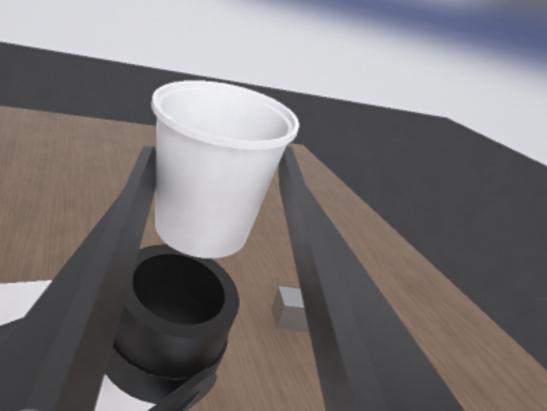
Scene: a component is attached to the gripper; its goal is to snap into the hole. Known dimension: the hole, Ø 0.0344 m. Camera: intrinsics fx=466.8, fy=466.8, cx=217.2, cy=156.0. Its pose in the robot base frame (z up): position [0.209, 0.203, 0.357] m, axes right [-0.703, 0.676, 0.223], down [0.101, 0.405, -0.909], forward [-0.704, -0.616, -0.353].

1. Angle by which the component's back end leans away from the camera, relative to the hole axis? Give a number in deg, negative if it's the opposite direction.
-1.4

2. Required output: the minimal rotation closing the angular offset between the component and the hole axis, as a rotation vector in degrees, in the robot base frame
[-4, -5, 1]

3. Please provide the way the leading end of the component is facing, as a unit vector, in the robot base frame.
[-0.10, -0.05, -0.99]

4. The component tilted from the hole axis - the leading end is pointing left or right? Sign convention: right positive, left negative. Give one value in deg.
6.0

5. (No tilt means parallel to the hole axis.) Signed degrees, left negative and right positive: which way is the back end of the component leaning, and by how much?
-6.0°

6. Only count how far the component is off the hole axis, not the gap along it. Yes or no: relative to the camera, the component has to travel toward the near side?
No

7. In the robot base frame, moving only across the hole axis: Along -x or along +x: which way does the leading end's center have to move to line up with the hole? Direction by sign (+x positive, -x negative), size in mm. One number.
-2

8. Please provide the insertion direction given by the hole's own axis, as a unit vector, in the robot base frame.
[-0.02, -0.12, -0.99]
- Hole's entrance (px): (179, 286)
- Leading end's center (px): (201, 226)
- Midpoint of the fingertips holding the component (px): (217, 160)
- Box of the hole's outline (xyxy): [132, 253, 224, 324]
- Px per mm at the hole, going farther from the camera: 1.9
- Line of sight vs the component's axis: 54.0 deg
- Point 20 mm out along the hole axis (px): (194, 243)

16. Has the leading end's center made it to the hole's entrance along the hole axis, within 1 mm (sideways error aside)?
No
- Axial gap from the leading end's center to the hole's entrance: 29 mm
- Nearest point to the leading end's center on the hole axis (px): (201, 222)
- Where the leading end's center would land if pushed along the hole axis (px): (178, 291)
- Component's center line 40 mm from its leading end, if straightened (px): (238, 119)
